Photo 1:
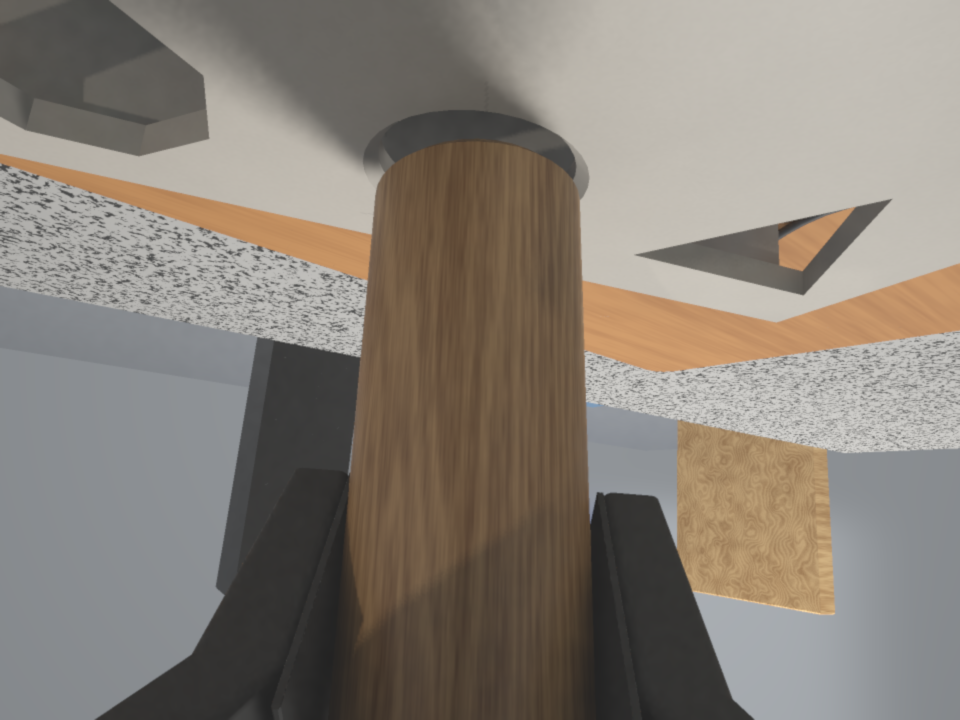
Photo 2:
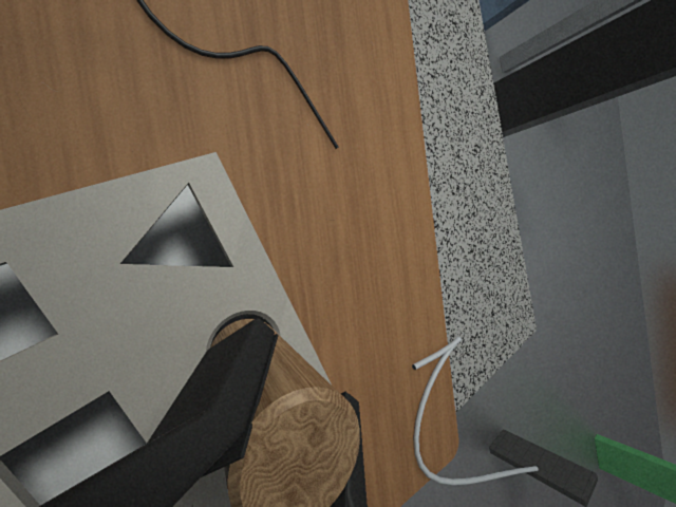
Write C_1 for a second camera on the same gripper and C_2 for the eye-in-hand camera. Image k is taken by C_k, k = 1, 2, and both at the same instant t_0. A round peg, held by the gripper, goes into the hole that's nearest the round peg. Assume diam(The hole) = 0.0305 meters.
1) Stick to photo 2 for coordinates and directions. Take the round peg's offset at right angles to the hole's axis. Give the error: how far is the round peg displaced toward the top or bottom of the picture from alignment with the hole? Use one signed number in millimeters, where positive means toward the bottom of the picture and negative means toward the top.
+1 mm

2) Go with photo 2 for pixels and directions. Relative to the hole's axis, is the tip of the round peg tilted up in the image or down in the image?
up

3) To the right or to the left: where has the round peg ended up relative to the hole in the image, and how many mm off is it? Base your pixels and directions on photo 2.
To the left, 1 mm

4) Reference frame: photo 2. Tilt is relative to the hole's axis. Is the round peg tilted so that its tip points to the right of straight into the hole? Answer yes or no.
yes

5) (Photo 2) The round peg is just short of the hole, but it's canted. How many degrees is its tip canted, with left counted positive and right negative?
-5.8°
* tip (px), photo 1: (477, 195)
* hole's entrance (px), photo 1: (475, 179)
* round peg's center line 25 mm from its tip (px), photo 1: (473, 352)
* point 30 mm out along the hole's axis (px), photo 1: (459, 369)
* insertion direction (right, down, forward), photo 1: [0.08, -0.97, 0.24]
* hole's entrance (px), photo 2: (246, 347)
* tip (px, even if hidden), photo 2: (245, 351)
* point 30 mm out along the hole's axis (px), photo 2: (267, 366)
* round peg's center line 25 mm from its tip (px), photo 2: (255, 371)
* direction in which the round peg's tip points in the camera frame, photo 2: [-0.48, 0.01, 0.88]
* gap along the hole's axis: 3 mm
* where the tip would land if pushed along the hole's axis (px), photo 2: (243, 349)
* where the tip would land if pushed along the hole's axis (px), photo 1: (479, 175)

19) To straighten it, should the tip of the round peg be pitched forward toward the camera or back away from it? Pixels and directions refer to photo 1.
The tip should be pitched forward toward the camera.

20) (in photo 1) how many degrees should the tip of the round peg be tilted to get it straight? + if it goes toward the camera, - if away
+5.4°
